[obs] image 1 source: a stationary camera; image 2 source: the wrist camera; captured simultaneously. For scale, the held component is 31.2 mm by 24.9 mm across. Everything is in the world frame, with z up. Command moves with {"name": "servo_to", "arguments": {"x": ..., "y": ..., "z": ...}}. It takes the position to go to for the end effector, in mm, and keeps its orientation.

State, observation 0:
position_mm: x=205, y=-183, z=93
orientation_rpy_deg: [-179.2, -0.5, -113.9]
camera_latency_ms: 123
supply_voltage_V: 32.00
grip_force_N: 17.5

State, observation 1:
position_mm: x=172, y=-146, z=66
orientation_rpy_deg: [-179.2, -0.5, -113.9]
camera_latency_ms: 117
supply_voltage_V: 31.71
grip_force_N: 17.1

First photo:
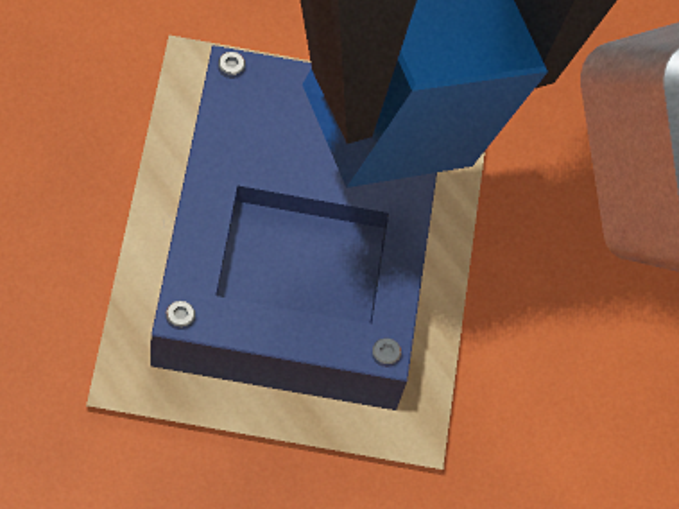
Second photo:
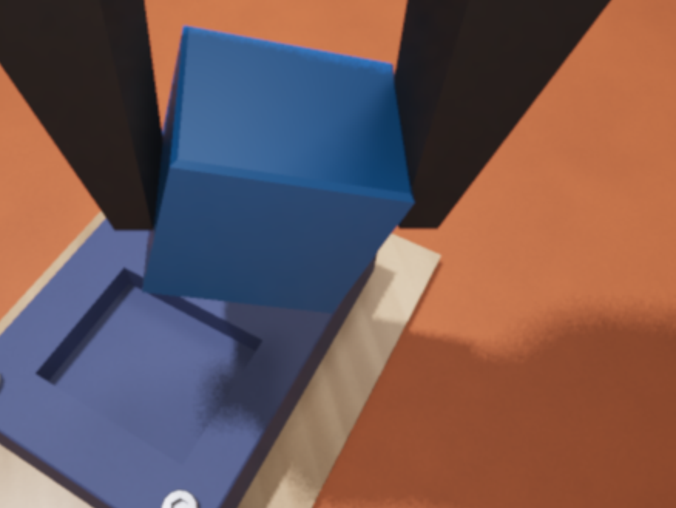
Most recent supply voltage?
31.71 V
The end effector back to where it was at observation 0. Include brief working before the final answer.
Now at x=172, y=-146, z=66
Move by x=33, y=-37, z=27
x: 172 + 33 = 205
y: -146 - 37 = -183
z: 66 + 27 = 93
Final answer: {"name": "servo_to", "arguments": {"x": 205, "y": -183, "z": 93}}
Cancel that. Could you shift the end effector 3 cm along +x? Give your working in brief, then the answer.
Now at x=172, y=-146, z=66
Move by x=30, y=0, z=0
x: 172 + 30 = 202
y: -146 + 0 = -146
z: 66 + 0 = 66
Final answer: {"name": "servo_to", "arguments": {"x": 202, "y": -146, "z": 66}}
